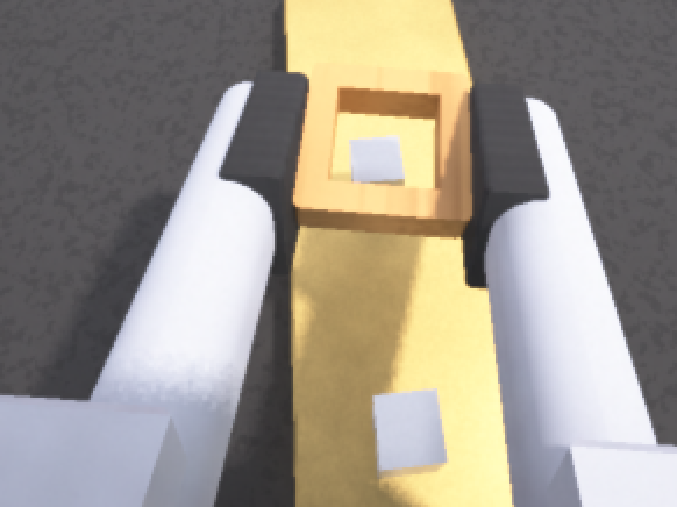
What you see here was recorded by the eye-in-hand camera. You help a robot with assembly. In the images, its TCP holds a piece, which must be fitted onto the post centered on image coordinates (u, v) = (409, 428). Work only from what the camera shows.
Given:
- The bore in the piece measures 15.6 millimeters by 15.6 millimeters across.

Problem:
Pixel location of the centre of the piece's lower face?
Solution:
[383, 159]

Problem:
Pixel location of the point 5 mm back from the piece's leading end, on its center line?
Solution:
[385, 143]

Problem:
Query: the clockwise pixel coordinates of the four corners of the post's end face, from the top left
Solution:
[373, 395], [436, 388], [448, 462], [380, 470]

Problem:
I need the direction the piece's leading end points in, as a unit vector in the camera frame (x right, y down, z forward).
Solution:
[-0.04, 0.53, 0.85]

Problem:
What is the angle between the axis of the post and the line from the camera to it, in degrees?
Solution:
8

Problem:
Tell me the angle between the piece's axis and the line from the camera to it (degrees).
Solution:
27

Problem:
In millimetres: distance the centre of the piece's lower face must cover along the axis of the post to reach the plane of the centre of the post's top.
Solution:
Hard to tell when looking along the axis: probably 10 to 21 mm. A side view would help.

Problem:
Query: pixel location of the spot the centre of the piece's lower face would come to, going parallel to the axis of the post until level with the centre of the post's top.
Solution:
[381, 201]

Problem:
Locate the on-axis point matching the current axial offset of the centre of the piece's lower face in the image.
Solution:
[416, 411]

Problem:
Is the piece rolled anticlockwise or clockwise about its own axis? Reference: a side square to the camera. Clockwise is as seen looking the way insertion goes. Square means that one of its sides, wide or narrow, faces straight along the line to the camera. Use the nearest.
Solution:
Anticlockwise

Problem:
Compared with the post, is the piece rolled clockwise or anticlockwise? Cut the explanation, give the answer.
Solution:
Clockwise

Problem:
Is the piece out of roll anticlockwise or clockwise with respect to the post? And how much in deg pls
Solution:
9 deg clockwise

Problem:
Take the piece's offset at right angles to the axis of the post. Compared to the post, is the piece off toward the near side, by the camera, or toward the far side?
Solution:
Toward the far side, 34.1 mm.

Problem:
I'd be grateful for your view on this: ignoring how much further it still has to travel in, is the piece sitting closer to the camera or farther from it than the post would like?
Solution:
farther

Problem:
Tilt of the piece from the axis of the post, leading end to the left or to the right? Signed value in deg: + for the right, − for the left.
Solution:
-3
